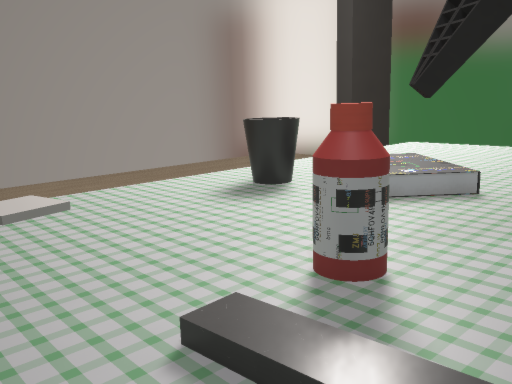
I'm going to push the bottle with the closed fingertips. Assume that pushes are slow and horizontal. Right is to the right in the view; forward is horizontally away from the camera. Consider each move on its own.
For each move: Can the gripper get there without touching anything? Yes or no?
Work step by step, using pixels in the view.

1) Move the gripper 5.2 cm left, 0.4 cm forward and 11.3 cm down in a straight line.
Path of the gripper's tip: (419, 91) to (334, 261)
Height above the table: 12.3 cm to 1.0 cm
After 4.3 cm, a finger hits the bottle at (378, 146).
Answer: No

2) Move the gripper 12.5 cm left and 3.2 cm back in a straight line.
Path of the gripper's tip: (419, 91) to (217, 96)
Height above the table: 12.3 cm to 12.3 cm
Nothing is in the way.
Answer: Yes

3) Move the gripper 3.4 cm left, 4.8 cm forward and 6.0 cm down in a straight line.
Path of the gripper's tip: (419, 91) to (349, 174)
Height above the table: 12.3 cm to 6.3 cm
After 4.8 cm, a finger hits the bottle at (371, 136).
Answer: No
